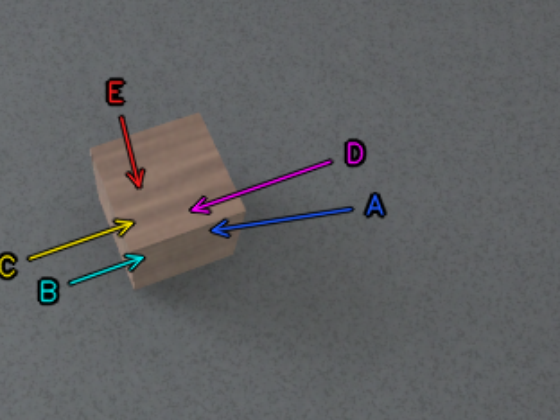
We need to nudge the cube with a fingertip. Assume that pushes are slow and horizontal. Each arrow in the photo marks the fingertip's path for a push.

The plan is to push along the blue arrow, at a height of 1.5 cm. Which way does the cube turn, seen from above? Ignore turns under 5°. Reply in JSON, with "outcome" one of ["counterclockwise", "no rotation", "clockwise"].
{"outcome": "clockwise"}
